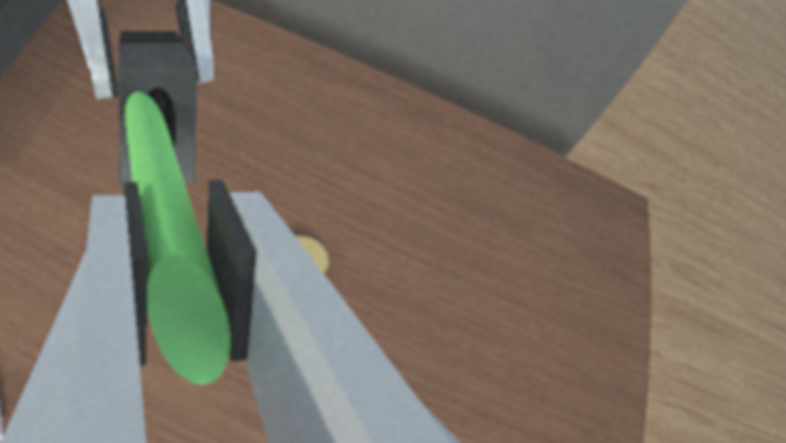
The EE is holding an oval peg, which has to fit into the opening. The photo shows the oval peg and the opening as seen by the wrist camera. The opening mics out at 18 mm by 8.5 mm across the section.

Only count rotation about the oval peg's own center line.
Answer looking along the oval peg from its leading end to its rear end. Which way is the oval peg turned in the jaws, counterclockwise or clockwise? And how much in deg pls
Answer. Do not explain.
17 degrees clockwise

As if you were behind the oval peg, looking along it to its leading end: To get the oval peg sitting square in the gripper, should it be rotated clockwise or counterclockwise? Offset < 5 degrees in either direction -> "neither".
clockwise

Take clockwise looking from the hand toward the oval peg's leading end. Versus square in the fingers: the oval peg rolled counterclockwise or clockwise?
counterclockwise

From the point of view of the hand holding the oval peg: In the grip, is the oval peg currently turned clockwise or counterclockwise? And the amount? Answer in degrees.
17 degrees counterclockwise
